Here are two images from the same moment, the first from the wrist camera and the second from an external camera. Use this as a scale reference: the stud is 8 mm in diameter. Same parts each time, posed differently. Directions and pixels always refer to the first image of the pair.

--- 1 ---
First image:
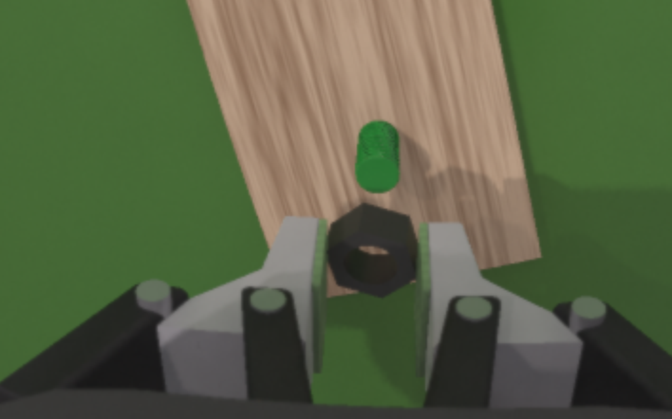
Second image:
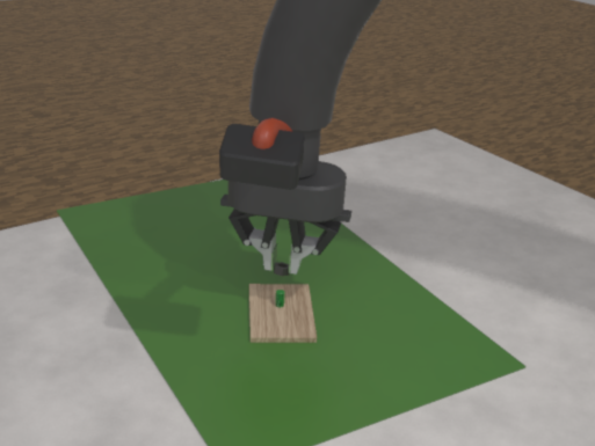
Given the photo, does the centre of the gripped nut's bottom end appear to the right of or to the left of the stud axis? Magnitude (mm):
0.0 mm

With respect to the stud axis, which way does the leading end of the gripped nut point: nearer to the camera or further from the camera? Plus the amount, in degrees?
Nearer, 9°
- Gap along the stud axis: 18.6 mm

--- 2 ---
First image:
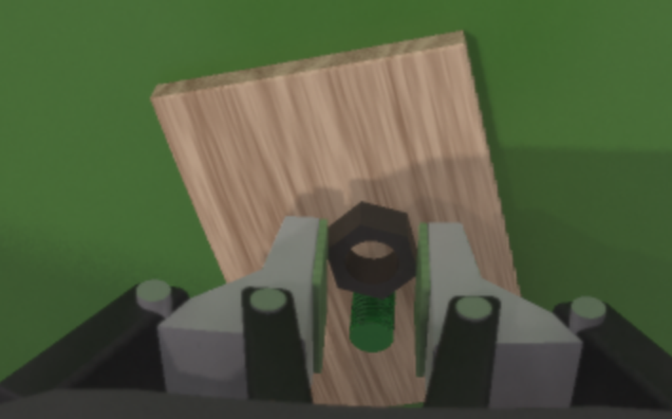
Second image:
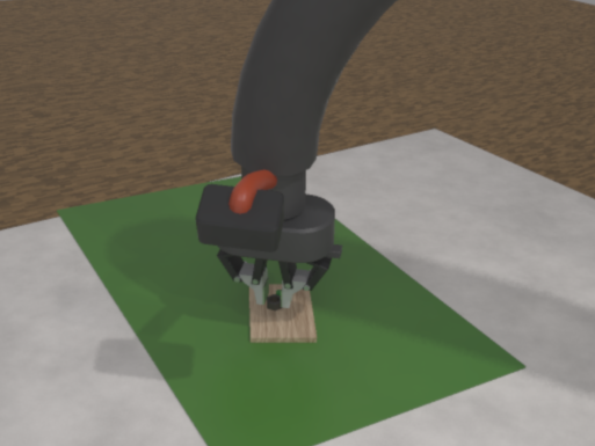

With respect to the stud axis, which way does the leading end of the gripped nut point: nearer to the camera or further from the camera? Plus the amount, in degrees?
Further, 4°
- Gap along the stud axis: 0.6 mm

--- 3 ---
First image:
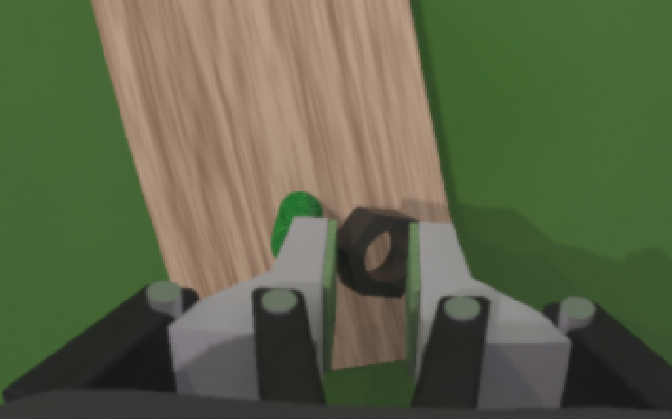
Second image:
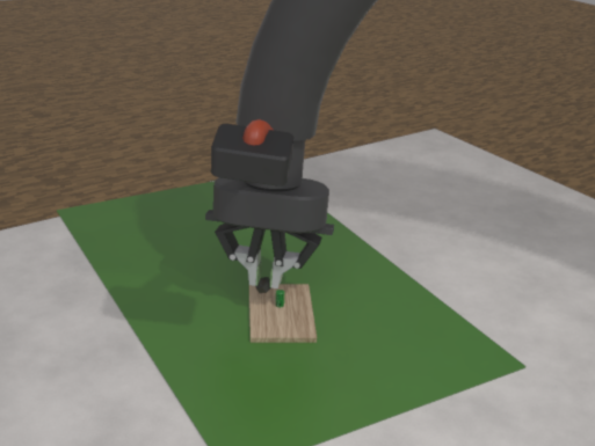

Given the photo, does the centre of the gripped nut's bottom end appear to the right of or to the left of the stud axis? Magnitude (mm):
Right, 11.8 mm

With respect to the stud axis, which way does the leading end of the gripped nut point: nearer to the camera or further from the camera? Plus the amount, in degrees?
Further, 15°
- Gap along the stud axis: 3.5 mm

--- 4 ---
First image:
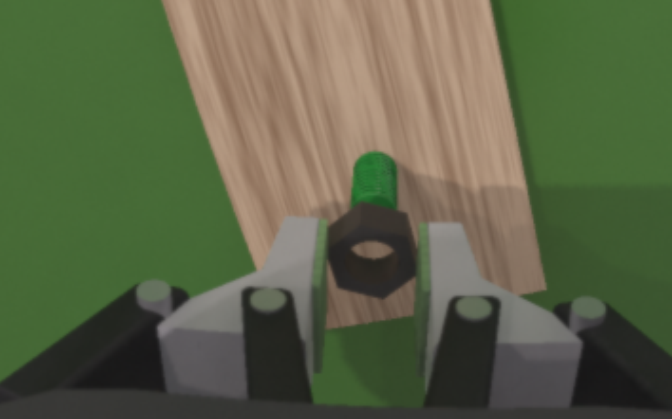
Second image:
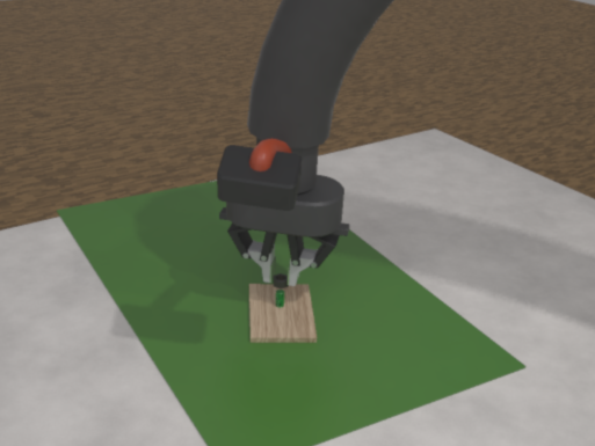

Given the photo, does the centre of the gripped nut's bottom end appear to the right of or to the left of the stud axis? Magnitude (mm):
0.0 mm

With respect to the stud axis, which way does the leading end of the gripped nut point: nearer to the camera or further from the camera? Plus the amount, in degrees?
0°
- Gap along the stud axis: 6.9 mm
